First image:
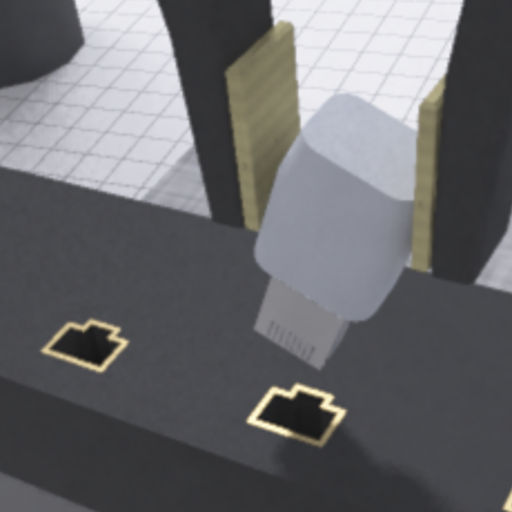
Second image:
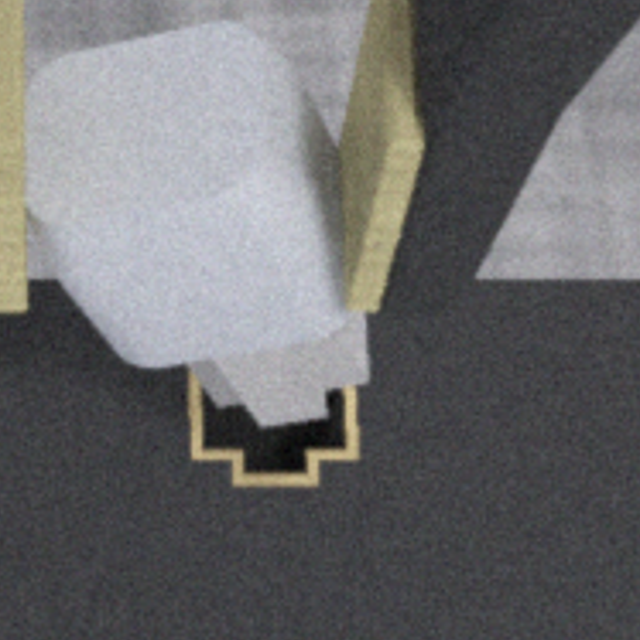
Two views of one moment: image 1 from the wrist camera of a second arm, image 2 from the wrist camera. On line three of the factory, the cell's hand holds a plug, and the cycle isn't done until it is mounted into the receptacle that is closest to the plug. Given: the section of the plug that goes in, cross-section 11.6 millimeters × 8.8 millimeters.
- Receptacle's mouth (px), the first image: [296, 416]
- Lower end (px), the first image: [296, 337]
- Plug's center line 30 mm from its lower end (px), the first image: [361, 178]
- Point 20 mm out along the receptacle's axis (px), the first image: [287, 318]
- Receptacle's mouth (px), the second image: [273, 412]
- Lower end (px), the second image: [292, 357]
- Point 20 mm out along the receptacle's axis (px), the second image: [297, 296]
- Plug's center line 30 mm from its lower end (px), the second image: [165, 161]
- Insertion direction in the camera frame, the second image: [0.00, 0.32, 0.95]
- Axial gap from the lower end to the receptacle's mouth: 14.7 mm
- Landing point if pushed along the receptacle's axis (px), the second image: [274, 437]
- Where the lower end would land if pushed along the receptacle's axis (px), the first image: [302, 407]

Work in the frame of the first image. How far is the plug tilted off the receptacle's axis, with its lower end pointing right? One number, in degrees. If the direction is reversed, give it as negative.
-18

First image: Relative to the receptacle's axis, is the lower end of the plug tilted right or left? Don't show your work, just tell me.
Left

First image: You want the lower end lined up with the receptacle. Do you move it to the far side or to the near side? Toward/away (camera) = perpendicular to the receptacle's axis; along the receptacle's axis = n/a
Near side

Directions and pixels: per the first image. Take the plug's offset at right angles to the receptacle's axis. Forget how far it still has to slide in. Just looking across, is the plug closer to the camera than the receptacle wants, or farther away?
farther away

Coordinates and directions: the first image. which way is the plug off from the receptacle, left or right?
right

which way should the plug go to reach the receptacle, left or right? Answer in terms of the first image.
left

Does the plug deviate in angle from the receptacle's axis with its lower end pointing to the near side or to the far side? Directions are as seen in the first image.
Far side

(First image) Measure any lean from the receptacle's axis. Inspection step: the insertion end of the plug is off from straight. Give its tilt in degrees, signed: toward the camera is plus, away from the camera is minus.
-11°

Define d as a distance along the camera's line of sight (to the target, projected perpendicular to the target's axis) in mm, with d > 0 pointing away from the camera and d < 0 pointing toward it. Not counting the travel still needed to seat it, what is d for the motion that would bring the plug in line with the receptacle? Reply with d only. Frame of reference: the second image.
2.2

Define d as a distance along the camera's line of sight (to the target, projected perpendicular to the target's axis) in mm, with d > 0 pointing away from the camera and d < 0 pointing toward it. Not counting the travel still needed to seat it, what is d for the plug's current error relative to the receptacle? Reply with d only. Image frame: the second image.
-2.2
